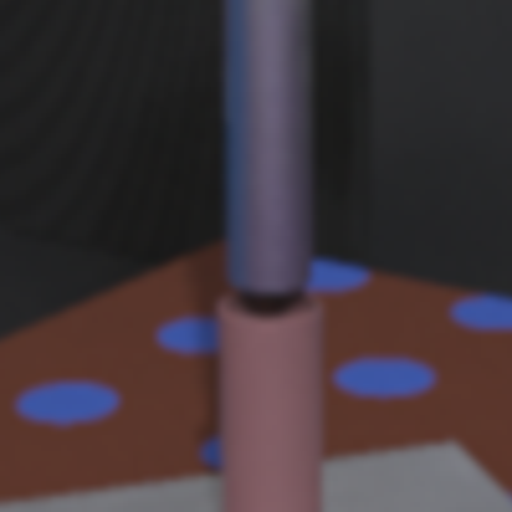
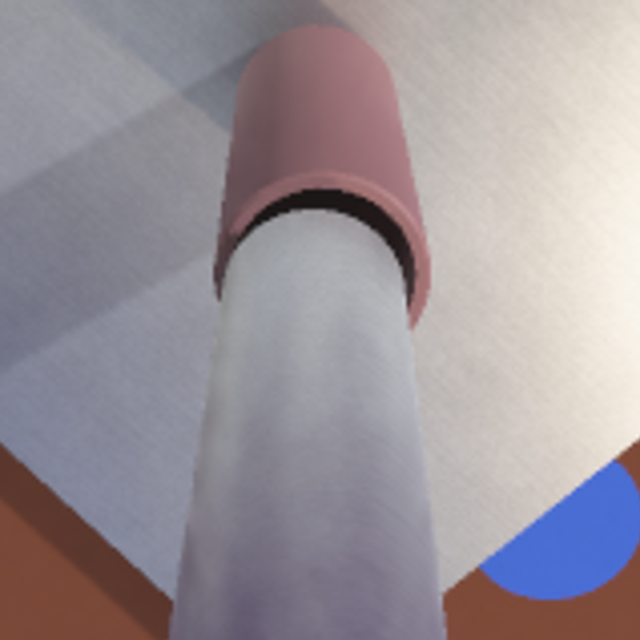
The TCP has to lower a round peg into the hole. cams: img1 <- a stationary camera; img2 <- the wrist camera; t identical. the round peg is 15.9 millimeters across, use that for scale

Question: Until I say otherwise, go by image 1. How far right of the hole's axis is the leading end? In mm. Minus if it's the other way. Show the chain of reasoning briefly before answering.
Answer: Leading end at (271, 287), hole at (269, 304)
Gap along the axis ≈ 3.0 mm
Pushed straight in, it lands at (271, 302)
Its miss has a component of 2.1 px right
Scale that way ≈ 5.31 px/mm
Offset = 2.1 / 5.31 = 0.4 mm
=> 0.4
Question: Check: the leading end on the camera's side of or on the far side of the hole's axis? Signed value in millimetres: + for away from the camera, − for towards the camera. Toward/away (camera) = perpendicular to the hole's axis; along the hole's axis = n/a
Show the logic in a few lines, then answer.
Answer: Image 1: leading end at (271, 287), hole at (269, 304)
Image 2: leading end at (313, 288), hole at (322, 277)
Let g be the gap along the axis, d the offset away from image 1's camera, and s the offset to the right in image 1
s ≈ 0.4 mm
In image 1 it looks 3.1 mm out along the axis: 0.94 g + 0.34 d = 3.1
In image 2 it looks -0.8 mm across the axis (right is positive): -0.91 d - 0.41 s = -0.8
Solving: g = 3.0 mm, d = 0.7 mm
=> 0.7
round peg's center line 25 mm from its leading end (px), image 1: (270, 159)
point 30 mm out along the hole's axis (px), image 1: (266, 150)
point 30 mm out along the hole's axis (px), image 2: (327, 416)
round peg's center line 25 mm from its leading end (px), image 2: (311, 404)
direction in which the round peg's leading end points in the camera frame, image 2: [0.05, -0.36, 0.93]
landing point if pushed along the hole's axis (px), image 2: (313, 277)
